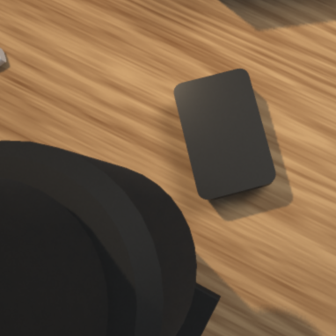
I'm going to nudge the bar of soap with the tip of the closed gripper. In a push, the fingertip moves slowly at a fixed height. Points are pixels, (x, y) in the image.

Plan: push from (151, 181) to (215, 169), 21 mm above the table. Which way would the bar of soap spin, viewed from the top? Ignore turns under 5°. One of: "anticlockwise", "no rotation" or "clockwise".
anticlockwise

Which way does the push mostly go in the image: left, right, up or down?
right
